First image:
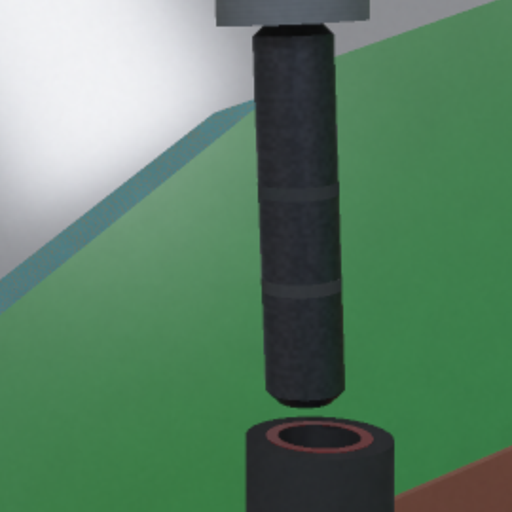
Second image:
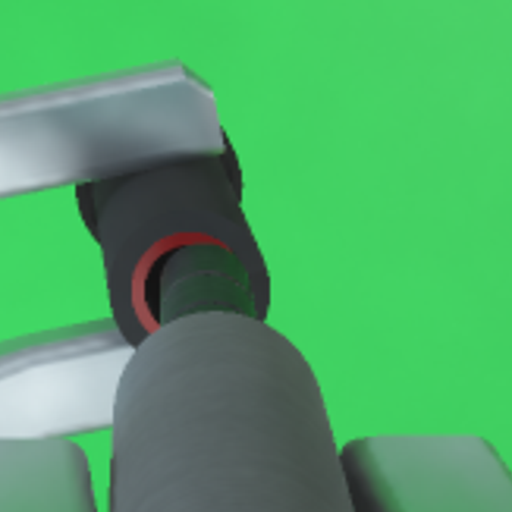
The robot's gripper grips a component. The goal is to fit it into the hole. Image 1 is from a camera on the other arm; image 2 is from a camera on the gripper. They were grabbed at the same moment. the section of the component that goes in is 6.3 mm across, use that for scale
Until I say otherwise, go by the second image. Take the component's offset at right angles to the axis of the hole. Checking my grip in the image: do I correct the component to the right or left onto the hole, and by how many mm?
Left, 1 mm
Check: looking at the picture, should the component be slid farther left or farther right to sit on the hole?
Farther left
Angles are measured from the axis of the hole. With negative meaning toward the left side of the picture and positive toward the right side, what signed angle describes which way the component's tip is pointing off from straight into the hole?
+3°
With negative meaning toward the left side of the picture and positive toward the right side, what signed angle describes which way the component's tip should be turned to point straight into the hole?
-3°
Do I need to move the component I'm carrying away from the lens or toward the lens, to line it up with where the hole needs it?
I need to move it away from the lens.
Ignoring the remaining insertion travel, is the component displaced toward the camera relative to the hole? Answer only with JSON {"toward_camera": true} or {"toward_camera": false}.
{"toward_camera": true}
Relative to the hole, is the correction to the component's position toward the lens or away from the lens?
Away from the lens
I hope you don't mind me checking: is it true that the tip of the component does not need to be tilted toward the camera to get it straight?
No
